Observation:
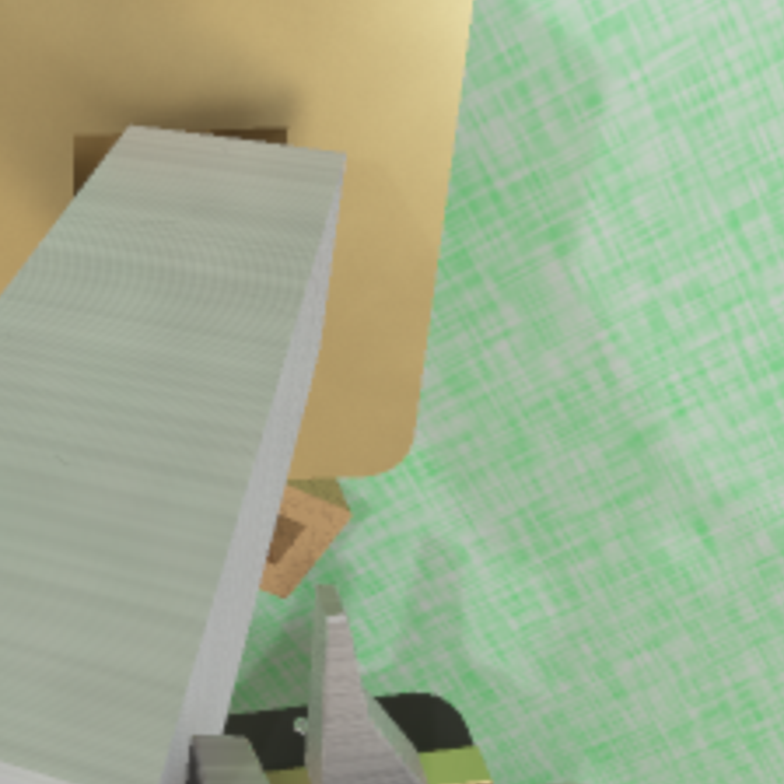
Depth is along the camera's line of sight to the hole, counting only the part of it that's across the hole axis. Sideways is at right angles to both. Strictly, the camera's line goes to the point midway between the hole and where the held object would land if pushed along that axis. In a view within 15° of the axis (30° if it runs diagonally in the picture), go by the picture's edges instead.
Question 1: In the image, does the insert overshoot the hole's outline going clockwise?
Yes.
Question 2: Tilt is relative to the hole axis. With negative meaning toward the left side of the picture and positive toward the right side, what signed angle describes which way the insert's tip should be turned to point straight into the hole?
-18°
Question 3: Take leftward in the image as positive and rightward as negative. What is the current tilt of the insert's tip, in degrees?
-18°
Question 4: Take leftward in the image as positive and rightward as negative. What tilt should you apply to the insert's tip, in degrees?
18°
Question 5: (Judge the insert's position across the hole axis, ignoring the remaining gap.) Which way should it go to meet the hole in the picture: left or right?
Left
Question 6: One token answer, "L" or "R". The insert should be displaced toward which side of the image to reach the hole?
L
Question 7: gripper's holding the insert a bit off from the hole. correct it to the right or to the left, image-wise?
to the left
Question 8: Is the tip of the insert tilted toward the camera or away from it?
away
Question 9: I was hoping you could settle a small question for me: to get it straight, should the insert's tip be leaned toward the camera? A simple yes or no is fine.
Yes
